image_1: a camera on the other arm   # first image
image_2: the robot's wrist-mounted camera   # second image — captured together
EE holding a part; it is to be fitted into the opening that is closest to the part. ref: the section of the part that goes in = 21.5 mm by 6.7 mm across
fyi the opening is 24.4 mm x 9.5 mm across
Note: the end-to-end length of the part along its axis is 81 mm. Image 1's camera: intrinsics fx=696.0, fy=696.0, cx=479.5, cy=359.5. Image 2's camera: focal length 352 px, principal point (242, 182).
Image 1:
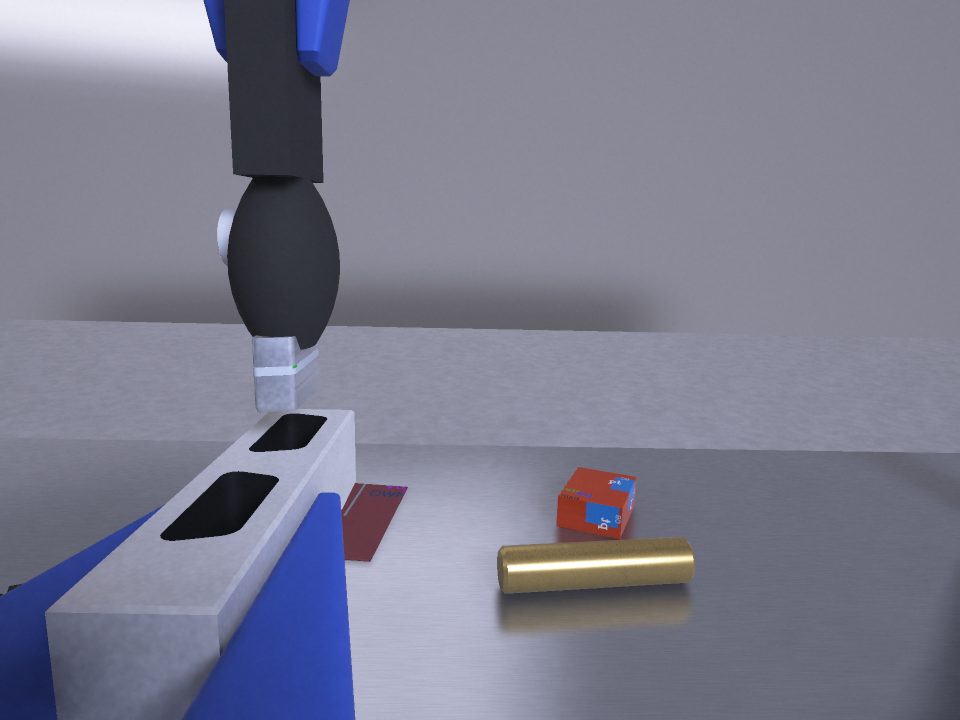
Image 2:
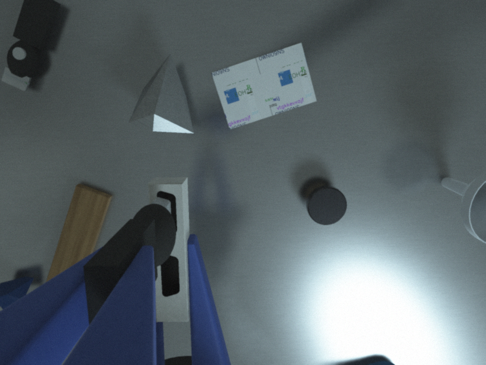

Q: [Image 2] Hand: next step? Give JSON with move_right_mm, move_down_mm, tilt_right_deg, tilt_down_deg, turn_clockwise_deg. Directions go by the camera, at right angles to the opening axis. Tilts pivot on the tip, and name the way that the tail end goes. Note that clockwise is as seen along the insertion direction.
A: {"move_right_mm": 0.0, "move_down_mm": 0.0, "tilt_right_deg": 0, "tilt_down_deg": 0, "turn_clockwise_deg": 0}
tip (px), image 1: (291, 398)
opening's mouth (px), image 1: (292, 431)
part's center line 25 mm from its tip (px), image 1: (285, 262)
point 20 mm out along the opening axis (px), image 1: (288, 325)
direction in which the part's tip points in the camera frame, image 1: [-0.02, 0.98, 0.20]
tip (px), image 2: (164, 217)
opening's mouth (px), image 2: (167, 214)
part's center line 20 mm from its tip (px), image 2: (155, 231)
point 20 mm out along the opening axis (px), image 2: (158, 226)
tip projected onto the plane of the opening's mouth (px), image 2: (167, 214)
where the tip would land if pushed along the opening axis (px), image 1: (292, 431)
